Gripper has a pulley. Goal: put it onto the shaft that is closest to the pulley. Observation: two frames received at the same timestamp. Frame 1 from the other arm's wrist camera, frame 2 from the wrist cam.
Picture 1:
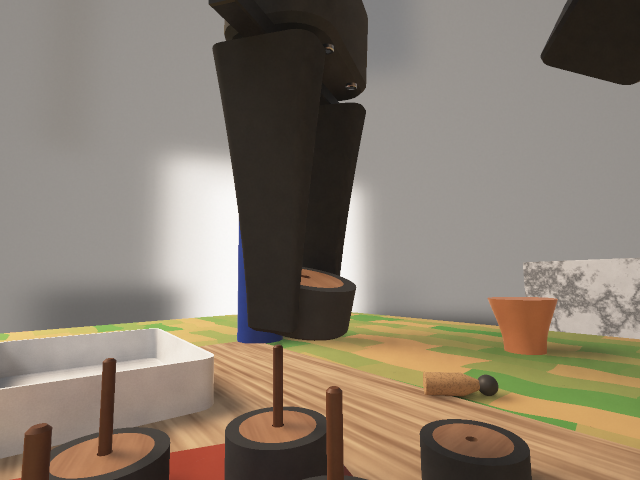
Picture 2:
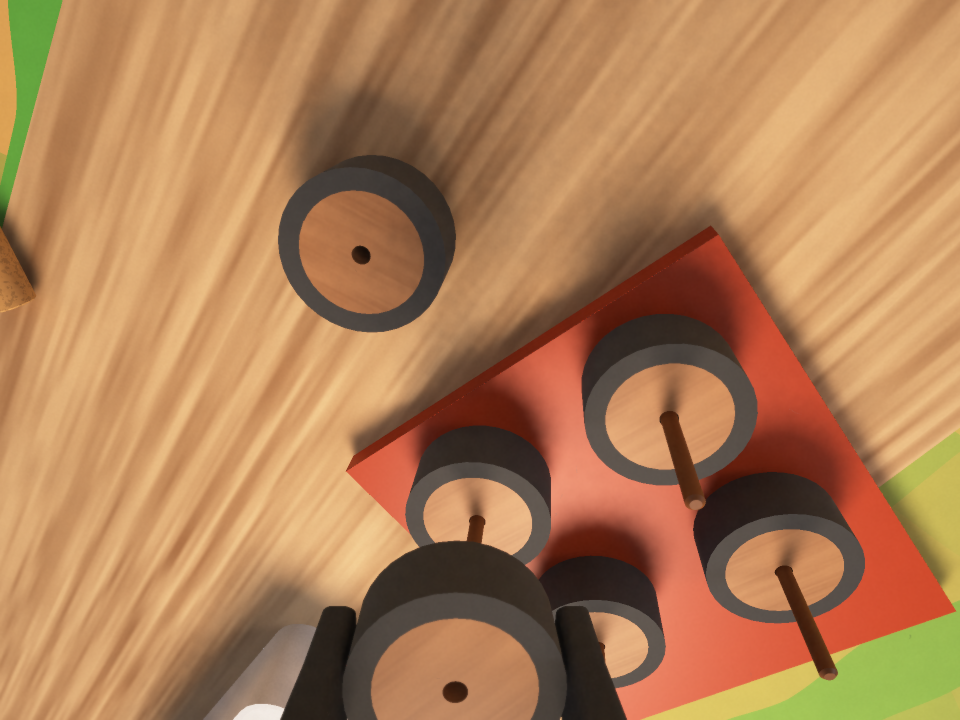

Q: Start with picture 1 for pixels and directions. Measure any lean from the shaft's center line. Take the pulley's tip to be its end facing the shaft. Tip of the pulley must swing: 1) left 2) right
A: 2

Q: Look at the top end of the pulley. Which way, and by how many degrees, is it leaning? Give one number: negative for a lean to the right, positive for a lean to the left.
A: -10°

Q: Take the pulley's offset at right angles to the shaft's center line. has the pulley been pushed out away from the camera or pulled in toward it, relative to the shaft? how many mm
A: pulled in toward the camera, 3.9 mm

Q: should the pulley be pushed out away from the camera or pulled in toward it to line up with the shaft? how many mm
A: pushed out away from the camera, 3.9 mm

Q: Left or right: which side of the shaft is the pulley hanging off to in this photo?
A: right

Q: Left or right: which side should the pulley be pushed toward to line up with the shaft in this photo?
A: left

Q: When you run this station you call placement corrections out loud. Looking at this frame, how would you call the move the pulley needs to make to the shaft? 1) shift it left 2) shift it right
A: 1

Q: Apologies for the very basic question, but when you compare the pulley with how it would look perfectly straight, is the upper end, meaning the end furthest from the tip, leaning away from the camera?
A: No

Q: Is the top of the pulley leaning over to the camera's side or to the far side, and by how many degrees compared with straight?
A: To the camera's side, 13 degrees.
